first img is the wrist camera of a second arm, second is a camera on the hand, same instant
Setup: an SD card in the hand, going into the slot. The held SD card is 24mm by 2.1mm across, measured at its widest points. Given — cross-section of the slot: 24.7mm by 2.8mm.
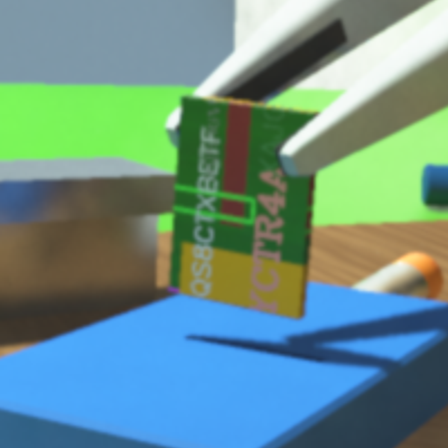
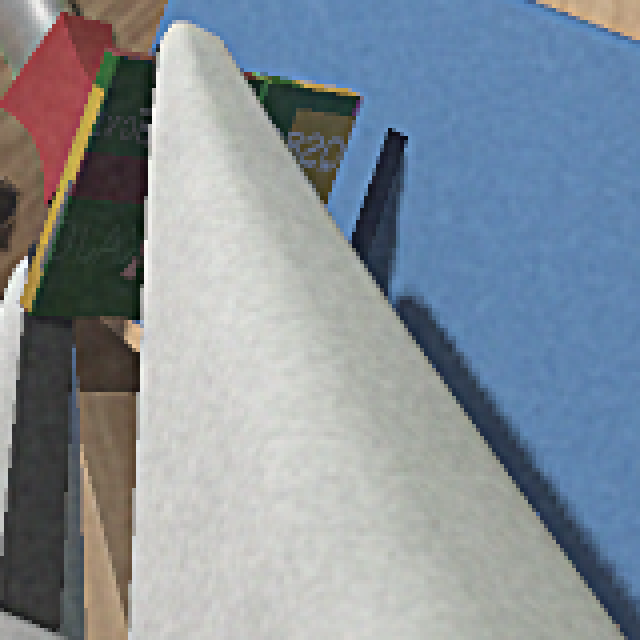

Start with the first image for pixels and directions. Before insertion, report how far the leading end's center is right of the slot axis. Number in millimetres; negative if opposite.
-3
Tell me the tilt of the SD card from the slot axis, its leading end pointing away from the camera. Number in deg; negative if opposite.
1
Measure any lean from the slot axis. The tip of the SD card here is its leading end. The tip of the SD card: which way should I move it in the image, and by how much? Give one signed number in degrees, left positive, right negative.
-2°
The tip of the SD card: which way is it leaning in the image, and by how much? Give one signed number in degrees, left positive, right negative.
2°
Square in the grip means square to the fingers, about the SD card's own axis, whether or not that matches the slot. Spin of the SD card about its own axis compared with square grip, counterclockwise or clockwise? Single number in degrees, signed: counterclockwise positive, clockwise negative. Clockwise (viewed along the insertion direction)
19
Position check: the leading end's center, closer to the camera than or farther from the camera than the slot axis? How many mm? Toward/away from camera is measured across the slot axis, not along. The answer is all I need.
Farther, 1 mm
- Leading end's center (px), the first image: x=235, y=304
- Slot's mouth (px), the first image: x=253, y=348
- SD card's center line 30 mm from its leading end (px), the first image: x=248, y=115
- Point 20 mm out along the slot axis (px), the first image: x=259, y=223
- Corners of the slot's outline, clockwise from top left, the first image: x=182, y=338, x=191, y=334, x=328, y=358, x=320, y=363
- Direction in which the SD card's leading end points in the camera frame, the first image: [-0.08, 0.99, 0.14]
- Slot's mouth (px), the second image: x=359, y=246
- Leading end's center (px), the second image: x=318, y=206
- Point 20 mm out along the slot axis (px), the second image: x=219, y=227
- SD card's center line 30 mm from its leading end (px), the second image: x=85, y=182
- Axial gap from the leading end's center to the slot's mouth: 7 mm
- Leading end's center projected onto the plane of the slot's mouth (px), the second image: x=362, y=213
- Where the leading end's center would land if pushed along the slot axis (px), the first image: x=233, y=346
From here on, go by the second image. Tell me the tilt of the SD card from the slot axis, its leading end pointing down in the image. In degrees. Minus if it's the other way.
-2
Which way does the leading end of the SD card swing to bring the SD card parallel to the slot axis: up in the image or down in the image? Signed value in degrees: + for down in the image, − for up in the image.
2
